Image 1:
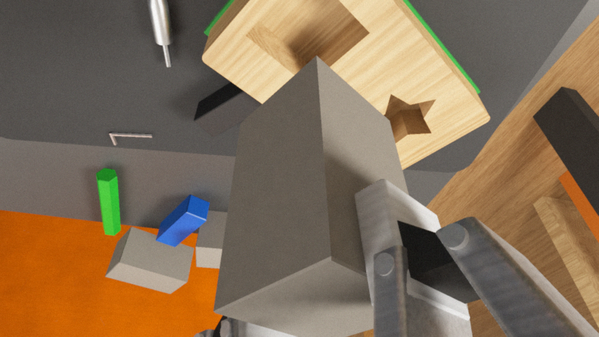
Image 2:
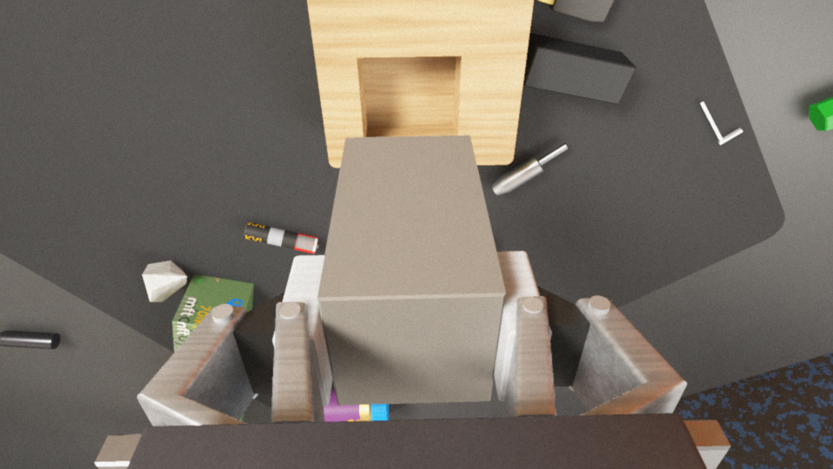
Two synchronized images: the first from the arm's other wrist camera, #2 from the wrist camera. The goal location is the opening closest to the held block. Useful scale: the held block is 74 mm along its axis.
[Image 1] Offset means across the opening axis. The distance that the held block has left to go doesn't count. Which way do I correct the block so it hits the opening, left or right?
left
